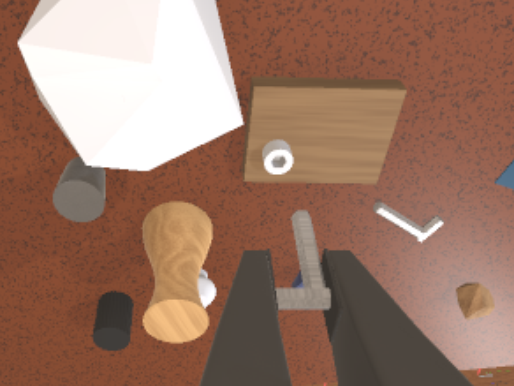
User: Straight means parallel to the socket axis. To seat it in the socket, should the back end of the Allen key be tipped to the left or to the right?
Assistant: right
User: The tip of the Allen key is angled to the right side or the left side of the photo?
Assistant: It is angled to the right side.
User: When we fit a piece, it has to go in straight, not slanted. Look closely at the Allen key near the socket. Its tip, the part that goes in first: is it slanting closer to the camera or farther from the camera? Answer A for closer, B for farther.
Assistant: A
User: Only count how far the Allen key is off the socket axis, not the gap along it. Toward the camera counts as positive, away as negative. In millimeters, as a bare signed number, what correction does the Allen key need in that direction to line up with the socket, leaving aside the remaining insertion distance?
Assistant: -22
